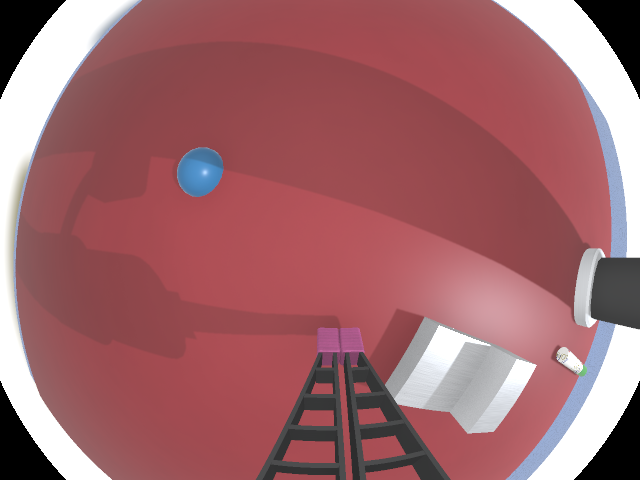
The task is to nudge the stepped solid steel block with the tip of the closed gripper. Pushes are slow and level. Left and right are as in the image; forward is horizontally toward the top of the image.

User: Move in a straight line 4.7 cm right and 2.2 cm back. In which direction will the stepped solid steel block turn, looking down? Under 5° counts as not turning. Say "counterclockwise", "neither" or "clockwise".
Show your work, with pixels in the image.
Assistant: The push goes from [338, 335] to [420, 363].
In the image, it goes mostly right.
The center of mass is at [469, 379]. Projected to the push's height, it's at [463, 374].
The push's line passes through the center of mass.
Pushing right, through the center of mass, slides it with almost no turn.
Answer: neither
